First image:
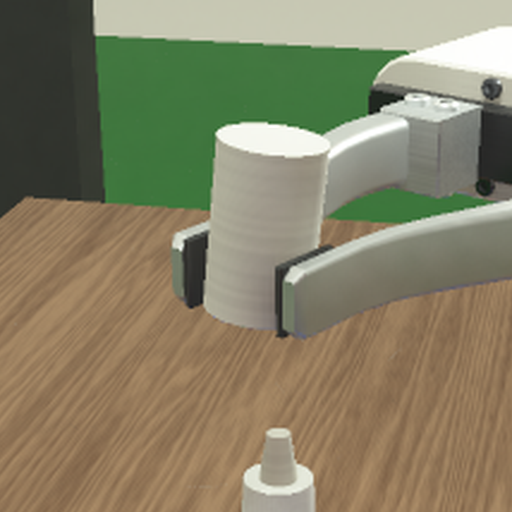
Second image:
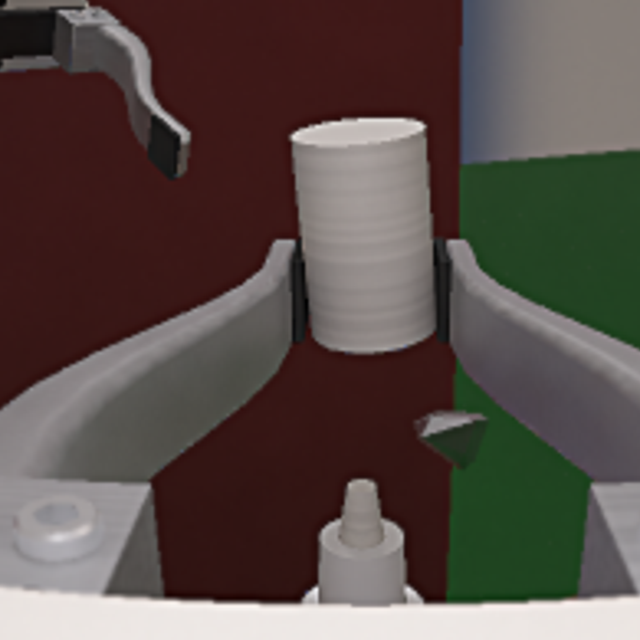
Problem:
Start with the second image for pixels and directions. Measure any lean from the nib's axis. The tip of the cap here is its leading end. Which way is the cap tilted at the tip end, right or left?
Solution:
Right
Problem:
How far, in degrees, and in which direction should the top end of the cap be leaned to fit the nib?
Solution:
4° to the right
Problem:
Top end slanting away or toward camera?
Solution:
toward
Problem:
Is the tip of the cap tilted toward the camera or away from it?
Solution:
away
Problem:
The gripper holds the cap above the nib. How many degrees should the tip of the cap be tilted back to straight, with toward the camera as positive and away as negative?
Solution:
+3°
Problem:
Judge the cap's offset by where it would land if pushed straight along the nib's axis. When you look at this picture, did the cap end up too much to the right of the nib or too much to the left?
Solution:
right
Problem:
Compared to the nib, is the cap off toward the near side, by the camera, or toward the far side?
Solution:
Toward the far side, 3.8 mm.
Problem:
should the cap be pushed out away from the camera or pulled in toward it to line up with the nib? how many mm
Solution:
pulled in toward the camera, 3.8 mm
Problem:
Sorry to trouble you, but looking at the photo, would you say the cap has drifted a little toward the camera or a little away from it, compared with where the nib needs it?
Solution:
away
